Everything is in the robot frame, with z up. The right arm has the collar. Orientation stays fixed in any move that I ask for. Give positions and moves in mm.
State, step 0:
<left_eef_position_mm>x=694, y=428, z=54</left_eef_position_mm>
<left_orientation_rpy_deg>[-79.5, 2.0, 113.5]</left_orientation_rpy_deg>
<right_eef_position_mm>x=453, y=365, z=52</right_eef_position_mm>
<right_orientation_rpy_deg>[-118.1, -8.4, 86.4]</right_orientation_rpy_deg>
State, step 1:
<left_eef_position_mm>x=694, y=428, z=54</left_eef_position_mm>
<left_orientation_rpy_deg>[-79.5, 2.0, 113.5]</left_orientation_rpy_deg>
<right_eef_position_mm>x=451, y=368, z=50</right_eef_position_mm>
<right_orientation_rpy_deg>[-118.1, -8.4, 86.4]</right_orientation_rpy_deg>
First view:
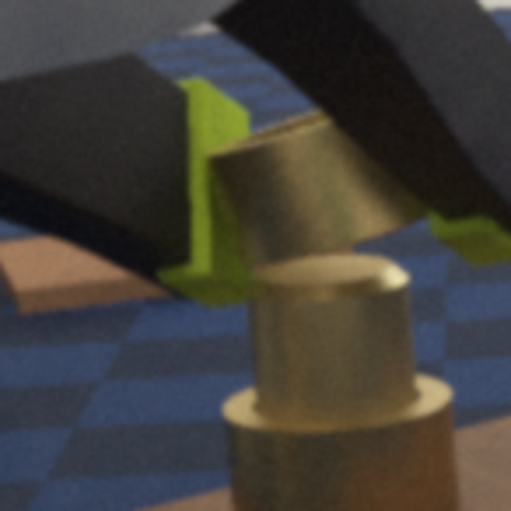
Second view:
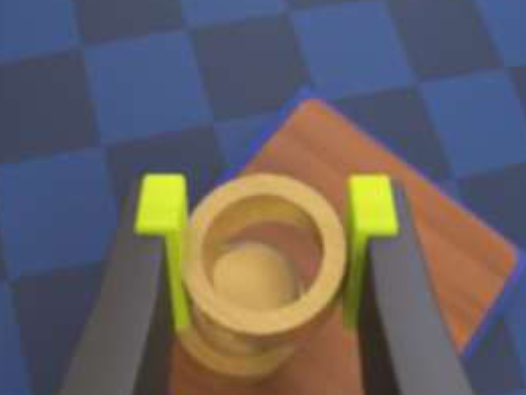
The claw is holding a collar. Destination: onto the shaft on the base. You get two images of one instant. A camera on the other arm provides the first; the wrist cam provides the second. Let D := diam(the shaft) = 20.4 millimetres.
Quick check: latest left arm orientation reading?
[-79.5, 2.0, 113.5]
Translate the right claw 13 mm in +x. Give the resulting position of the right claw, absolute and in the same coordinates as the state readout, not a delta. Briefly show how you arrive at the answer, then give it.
Now at x=451, y=368, z=50
Move by x=13, y=0, z=0
x: 451 + 13 = 464
y: 368 + 0 = 368
z: 50 + 0 = 50
Answer: x=464, y=368, z=50
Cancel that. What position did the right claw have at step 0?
x=453, y=365, z=52
